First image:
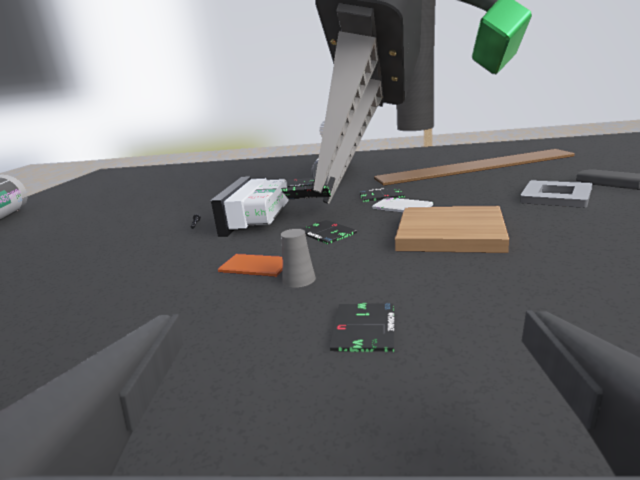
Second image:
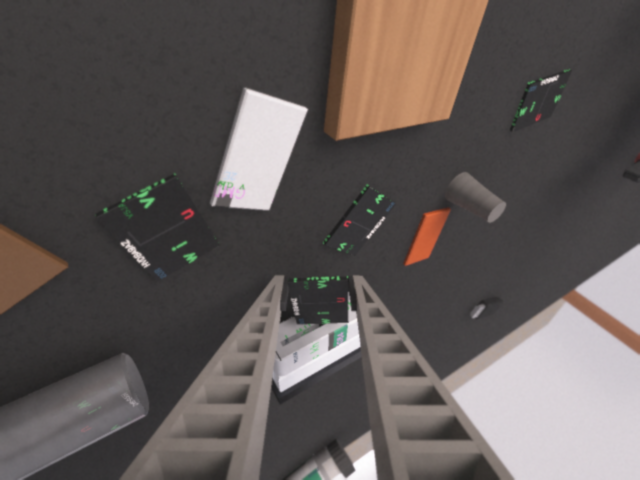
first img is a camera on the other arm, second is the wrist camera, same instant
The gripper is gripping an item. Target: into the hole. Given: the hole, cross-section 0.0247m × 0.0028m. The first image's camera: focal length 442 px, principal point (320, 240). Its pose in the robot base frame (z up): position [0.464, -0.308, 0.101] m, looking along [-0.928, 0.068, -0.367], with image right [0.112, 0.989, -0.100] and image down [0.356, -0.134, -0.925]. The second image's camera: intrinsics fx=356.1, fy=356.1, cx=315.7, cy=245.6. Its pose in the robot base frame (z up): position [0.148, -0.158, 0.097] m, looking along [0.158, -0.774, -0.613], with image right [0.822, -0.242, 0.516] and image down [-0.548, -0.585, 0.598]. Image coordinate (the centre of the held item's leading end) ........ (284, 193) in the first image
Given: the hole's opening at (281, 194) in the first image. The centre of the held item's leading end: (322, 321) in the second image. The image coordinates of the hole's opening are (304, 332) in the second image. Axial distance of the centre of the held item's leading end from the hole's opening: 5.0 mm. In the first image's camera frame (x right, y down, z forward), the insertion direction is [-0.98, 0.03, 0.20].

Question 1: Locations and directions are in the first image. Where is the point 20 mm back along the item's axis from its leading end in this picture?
(312, 192)
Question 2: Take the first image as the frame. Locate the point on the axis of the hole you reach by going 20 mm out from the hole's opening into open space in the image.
(307, 192)
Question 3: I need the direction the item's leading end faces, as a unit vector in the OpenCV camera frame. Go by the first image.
[-0.99, 0.05, 0.12]
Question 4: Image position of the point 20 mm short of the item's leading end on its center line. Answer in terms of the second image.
(319, 296)
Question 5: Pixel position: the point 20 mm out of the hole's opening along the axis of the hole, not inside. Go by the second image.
(303, 306)
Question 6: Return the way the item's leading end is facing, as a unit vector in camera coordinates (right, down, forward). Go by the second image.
[0.07, 0.69, 0.72]
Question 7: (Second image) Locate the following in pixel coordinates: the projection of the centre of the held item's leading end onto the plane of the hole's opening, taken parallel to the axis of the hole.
(322, 327)
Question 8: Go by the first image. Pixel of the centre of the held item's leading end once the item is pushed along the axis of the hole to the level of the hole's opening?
(277, 194)
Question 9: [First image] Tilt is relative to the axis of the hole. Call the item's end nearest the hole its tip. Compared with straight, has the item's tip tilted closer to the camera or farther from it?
Closer to the camera.
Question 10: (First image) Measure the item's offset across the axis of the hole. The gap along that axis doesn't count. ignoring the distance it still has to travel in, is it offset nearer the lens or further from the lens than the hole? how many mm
nearer the lens, 8.6 mm
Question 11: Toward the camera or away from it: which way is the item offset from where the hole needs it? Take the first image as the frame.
Toward
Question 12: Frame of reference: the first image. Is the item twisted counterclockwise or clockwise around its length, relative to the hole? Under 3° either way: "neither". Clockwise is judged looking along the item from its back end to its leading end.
clockwise
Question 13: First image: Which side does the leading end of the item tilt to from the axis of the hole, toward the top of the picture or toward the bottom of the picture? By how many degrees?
1° down
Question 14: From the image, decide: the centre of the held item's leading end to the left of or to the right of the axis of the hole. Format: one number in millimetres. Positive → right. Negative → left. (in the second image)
8.3
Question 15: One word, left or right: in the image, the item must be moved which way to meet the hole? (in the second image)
left
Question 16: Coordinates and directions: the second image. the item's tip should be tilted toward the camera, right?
yes
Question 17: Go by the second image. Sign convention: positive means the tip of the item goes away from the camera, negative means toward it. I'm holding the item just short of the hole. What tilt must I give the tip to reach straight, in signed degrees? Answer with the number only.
-2
